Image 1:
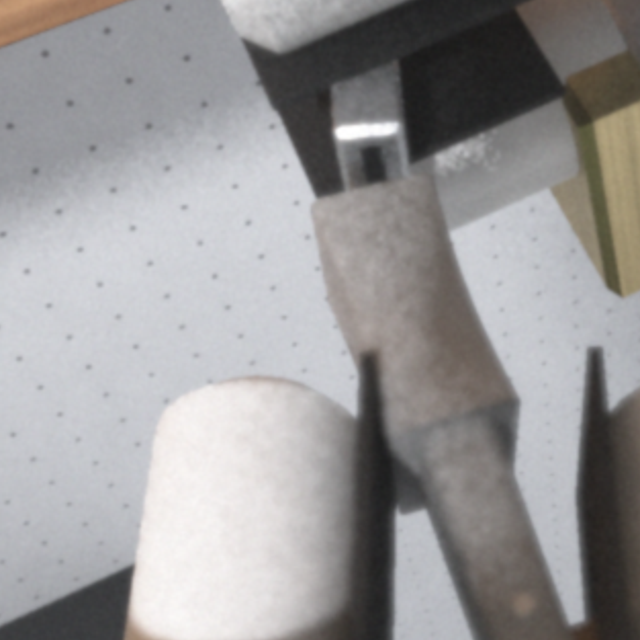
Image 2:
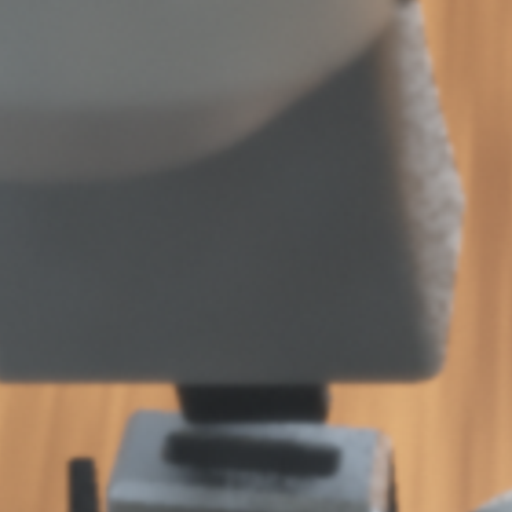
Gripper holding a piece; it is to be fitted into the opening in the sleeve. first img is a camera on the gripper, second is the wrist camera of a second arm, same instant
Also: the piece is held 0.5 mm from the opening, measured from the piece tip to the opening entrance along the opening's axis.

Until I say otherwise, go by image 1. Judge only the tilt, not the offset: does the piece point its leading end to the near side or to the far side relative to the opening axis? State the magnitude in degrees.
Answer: Near side, 7°
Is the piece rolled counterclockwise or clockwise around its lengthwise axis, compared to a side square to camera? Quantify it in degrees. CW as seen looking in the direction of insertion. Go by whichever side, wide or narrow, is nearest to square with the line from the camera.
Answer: Clockwise, 8°
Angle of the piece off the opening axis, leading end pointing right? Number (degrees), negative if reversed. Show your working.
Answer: Leading end at [355, 182]
30 mm back along its center line: [503, 591]
If it were straight, that would be at [384, 588]
The difference has a component of 121.1 px right
At about 17.89 px/mm, that's 121.1 / 17.89 = 6.8 mm
Its tail end leans asin(6.8 / 30) = 13° that way, so its leading end points left
Final answer: -13
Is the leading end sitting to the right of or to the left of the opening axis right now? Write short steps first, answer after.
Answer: Leading end at [355, 182], opening at [375, 174]
Gap along the axis ≈ 0.5 mm
Pushed straight in, it lands at [355, 176]
Its miss has a component of 20.3 px left
Scale that way ≈ 15.1 px/mm
Offset = 20.3 / 15.1 = 1.3 mm
Final answer: Left
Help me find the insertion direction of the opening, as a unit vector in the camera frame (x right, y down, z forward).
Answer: [-0.13, -0.86, 0.50]
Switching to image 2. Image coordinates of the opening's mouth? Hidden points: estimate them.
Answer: [251, 454]
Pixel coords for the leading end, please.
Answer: [258, 413]
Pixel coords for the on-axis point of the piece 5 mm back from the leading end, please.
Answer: [230, 284]
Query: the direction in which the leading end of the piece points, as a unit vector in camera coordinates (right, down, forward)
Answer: [0.12, 0.64, 0.76]
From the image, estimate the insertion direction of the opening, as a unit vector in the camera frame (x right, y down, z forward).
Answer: [-0.04, 0.78, 0.62]
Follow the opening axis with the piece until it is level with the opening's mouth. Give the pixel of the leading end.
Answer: [257, 427]
